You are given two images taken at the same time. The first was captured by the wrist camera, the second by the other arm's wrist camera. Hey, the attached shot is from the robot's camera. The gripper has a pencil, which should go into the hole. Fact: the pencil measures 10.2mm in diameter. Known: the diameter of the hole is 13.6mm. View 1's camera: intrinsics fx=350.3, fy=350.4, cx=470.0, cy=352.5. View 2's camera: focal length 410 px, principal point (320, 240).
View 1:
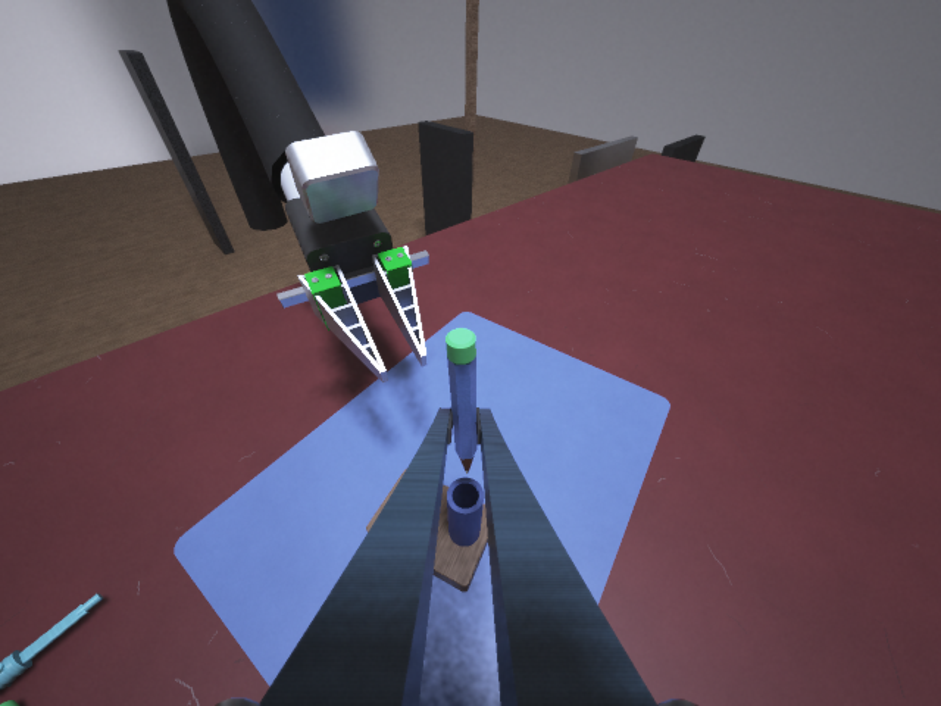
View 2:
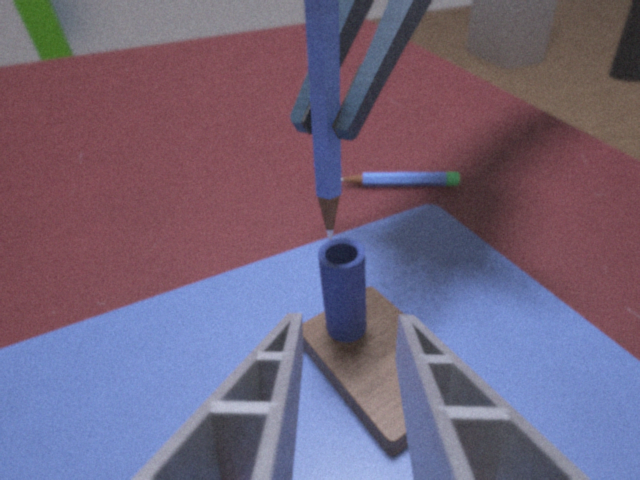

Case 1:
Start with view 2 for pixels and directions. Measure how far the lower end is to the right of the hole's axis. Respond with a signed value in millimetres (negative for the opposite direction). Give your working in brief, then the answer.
Lower end at (330, 239), hole at (341, 252)
Gap along the axis ≈ 11.2 mm
Pushed straight in, it lands at (332, 261)
Its miss has a component of 9.7 px to the left
Scale that way ≈ 2.46 px/mm
Offset = 9.7 / 2.46 = 3.9 mm
Answer: -3.9

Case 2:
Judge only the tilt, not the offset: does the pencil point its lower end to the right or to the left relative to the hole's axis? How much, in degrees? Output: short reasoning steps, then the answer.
Lower end at (330, 239)
50 mm back along its center line: (325, 113)
If it were straight, that would be at (319, 112)
The difference has a component of 6.3 px to the right
At about 3.23 px/mm, that's 6.3 / 3.23 = 2.0 mm
Its back end leans asin(2.0 / 50) = 2° that way, so its lower end points to the left
Answer: Left, 2°

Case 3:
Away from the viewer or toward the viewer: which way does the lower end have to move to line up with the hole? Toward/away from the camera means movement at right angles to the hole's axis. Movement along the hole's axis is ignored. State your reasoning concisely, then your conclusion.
View 2: lower end at (330, 239), hole at (341, 252)
View 1: lower end at (467, 473), hole at (465, 494)
Let g be the gap along the axis, d the offset away from view 2's camera, and s the offset to the right in view 2
s ≈ -3.9 mm
In view 2 it looks 5.4 mm out along the axis: 0.77 g + 0.64 d + 0.01 s = 5.4
In view 1 it looks 10.4 mm out along the axis: 0.43 g - 0.76 d - 0.49 s = 10.4
Solving: g = 11.1 mm, d = -4.9 mm
Answer: Away

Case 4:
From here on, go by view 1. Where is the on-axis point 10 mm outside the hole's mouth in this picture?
(465, 485)

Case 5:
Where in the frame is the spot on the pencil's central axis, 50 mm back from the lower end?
(464, 414)

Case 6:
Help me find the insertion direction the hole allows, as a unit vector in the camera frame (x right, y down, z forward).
[-0.02, 0.74, 0.68]

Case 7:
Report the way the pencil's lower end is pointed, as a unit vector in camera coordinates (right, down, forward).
[0.02, 0.73, 0.69]

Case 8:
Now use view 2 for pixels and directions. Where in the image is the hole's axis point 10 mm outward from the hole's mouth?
(339, 233)

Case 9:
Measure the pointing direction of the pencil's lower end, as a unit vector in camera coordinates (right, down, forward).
[0.05, 0.78, 0.63]

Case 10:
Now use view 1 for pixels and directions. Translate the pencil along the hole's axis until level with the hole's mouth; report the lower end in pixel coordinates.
(467, 483)

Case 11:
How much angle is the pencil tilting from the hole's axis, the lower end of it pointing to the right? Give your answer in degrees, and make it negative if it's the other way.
2

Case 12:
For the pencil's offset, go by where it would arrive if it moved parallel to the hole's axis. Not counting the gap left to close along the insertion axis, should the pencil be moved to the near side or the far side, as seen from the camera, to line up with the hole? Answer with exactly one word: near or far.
near

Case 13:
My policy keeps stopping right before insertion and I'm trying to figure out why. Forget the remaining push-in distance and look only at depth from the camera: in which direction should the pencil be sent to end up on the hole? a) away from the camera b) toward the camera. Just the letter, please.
b
